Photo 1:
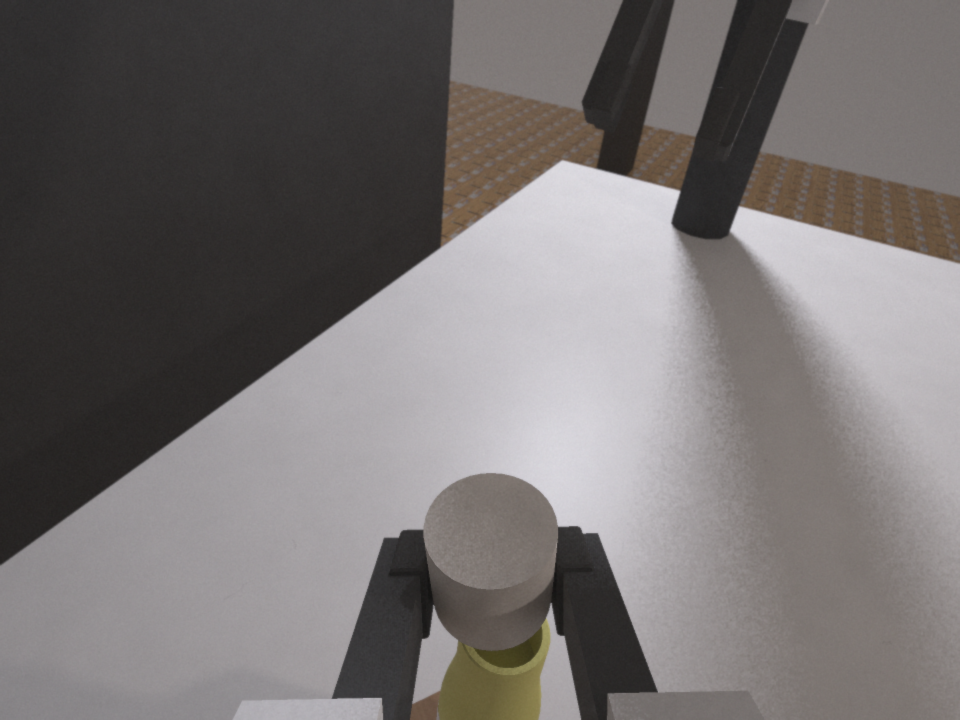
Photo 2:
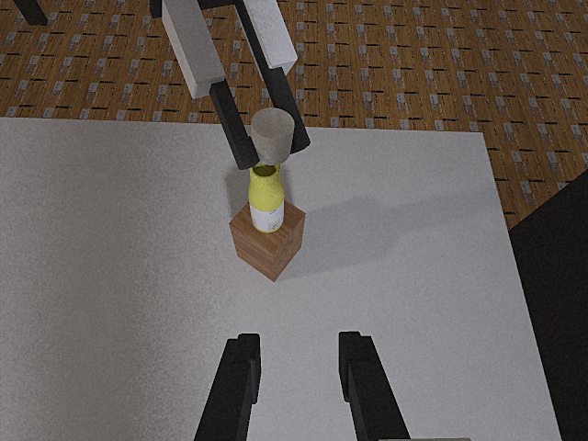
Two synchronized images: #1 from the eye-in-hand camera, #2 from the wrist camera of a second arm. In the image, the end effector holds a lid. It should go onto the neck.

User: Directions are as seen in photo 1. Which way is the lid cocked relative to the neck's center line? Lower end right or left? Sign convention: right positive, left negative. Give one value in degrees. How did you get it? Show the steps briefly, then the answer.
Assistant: Lower end at (492, 590)
20 mm back along its center line: (491, 543)
If it were straight, that would be at (501, 540)
The difference has a component of 9.3 px left
At about 4.61 px/mm, that's 9.3 / 4.61 = 2.0 mm
Its top leans asin(2.0 / 20) = 6° that way, so its lower end points right
So: 6
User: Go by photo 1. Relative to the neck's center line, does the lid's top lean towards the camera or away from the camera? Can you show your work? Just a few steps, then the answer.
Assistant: Lower end at (492, 590)
20 mm back along its center line: (491, 543)
If it were straight, that would be at (501, 540)
The difference has a component of 5.2 px towards the camera
At about 3.89 px/mm, that's 5.2 / 3.89 = 1.3 mm
Its top leans asin(1.3 / 20) = 4° that way, so its lower end points away from the camera
So: Towards
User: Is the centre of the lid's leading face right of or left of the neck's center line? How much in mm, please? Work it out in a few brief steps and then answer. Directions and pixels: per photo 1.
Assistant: Lower end at (492, 590), neck at (505, 629)
Gap along the axis ≈ 17.2 mm
Pushed straight on, it lands at (485, 627)
Its miss has a component of 20.1 px left
Scale that way ≈ 3.93 px/mm
Offset = 20.1 / 3.93 = 5.1 mm
So: 5.1 mm left
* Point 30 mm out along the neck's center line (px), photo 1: (520, 561)
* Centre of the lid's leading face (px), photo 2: (270, 150)
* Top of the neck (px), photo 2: (264, 166)
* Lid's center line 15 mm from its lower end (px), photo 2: (272, 135)
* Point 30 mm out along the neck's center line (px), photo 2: (263, 141)
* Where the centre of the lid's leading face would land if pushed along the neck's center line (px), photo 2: (271, 163)
